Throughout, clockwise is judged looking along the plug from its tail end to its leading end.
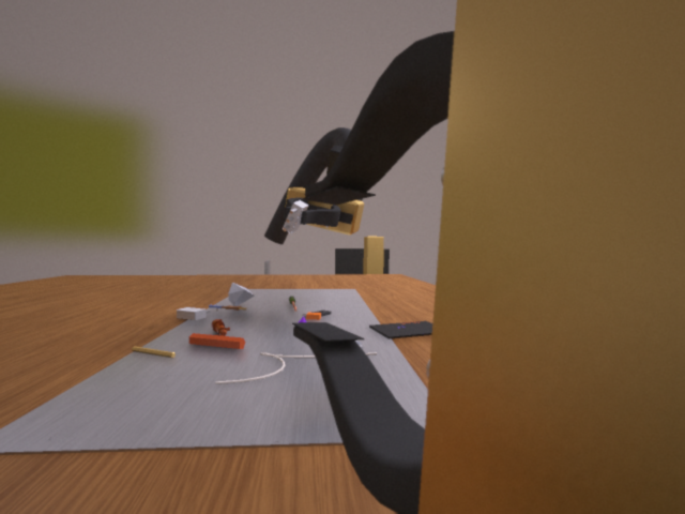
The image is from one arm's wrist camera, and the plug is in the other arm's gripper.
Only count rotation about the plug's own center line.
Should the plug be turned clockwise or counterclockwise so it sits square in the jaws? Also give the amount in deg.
Clockwise, 17 degrees
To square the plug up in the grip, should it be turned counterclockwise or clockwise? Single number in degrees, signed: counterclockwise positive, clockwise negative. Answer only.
-17
